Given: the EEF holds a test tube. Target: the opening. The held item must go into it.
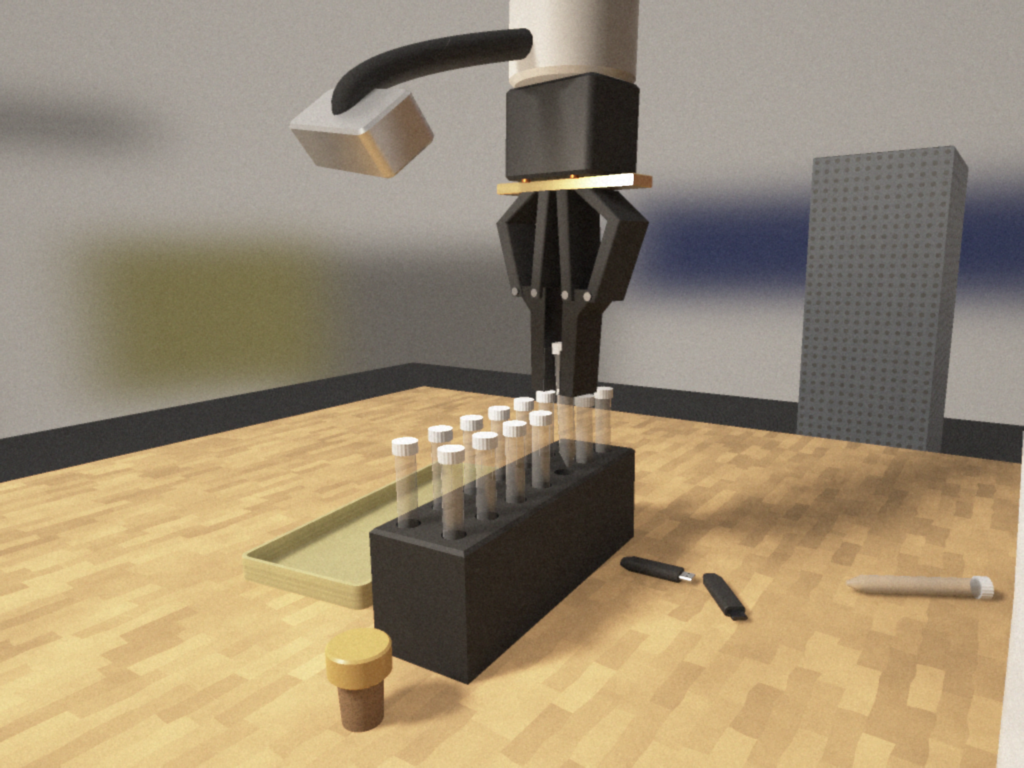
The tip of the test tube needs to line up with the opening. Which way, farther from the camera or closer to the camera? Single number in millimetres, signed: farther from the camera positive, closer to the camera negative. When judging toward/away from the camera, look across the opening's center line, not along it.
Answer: -3.3

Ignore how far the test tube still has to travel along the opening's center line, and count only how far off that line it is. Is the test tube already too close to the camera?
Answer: No

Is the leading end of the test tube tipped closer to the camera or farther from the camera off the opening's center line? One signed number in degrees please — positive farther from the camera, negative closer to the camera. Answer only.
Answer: -1

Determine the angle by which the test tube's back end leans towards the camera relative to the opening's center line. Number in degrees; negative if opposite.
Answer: -1

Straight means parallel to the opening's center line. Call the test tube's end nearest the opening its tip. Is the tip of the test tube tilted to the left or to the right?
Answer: The tip is tilted to the right.

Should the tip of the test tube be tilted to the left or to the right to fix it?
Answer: The tip should be tilted to the left.

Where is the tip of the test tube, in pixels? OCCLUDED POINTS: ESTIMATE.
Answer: [568, 466]

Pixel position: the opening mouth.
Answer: [564, 472]

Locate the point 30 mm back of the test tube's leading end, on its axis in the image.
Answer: [566, 416]

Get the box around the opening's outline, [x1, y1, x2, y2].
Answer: [553, 469, 574, 475]

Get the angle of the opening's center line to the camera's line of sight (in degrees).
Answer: 72°

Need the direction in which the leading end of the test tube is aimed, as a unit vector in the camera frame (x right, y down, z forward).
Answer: [0.06, 0.99, 0.16]

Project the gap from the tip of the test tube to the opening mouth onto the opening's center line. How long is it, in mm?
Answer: 2.3 mm
